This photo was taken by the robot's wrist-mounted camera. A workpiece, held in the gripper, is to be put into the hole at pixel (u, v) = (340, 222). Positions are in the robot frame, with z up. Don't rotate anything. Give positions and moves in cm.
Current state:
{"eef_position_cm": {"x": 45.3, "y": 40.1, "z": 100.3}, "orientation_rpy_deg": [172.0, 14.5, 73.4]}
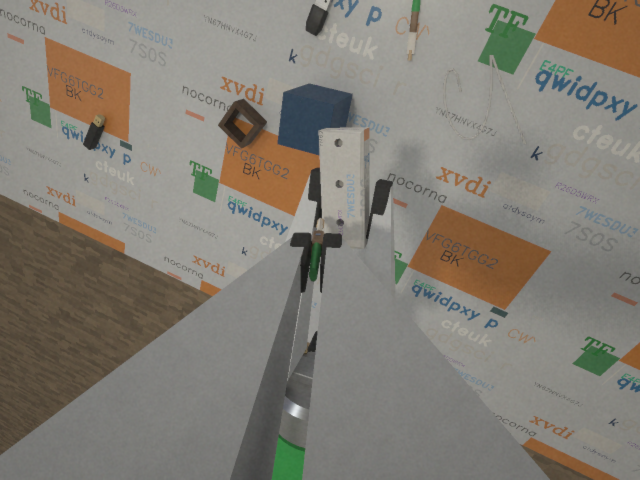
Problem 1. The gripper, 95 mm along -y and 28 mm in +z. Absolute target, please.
{"x": 45.3, "y": 30.6, "z": 103.1}
